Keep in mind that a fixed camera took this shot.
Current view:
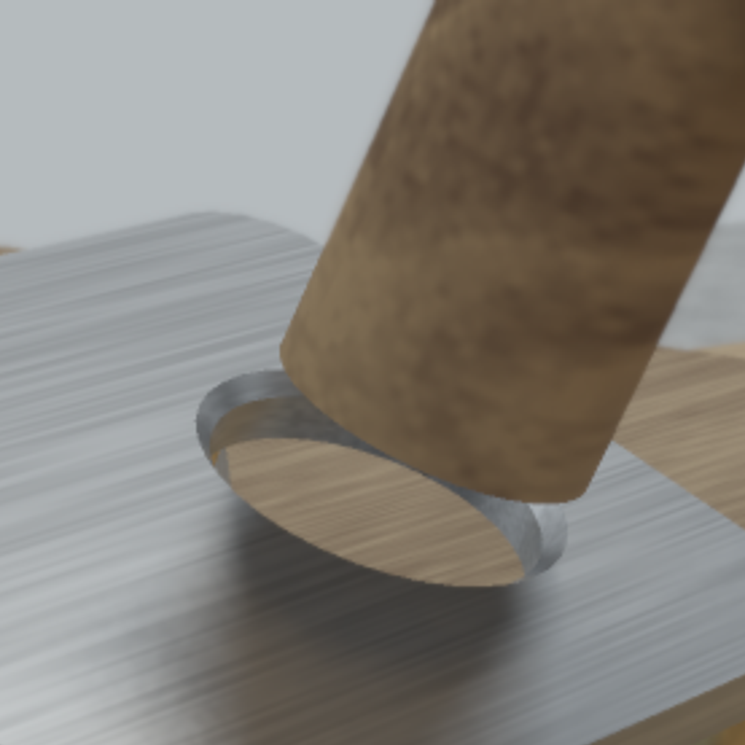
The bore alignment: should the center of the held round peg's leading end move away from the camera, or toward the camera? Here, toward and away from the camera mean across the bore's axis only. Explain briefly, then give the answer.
Tip at (435, 414), bore at (383, 474)
Gap along the axis ≈ 7.3 mm
Pushed straight in, it lands at (404, 495)
Its miss has a component of 11.7 px toward the camera
Scale that way ≈ 5.93 px/mm
Offset = 11.7 / 5.93 = 2.0 mm
=> away

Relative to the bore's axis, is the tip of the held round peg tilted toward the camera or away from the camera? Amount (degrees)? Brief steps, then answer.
If it were straight, the held round peg would be seen about 64° from end-on
It's seen about 71° from end-on
Its tail end leans 71 - 64 = 7° away from the camera, so its tip points toward the camera
=> toward, 7 degrees

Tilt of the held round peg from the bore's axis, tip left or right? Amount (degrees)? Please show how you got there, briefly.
Tip at (435, 414)
30 mm back along its center line: (601, 58)
If it were straight, that would be at (570, 60)
The difference has a component of 29.2 px right
At about 13.92 px/mm, that's 29.2 / 13.92 = 2.1 mm
Its tail end leans asin(2.1 / 30) = 4° that way, so its tip points left
=> left, 4 degrees
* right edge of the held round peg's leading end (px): (588, 485)
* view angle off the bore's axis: 63 degrees
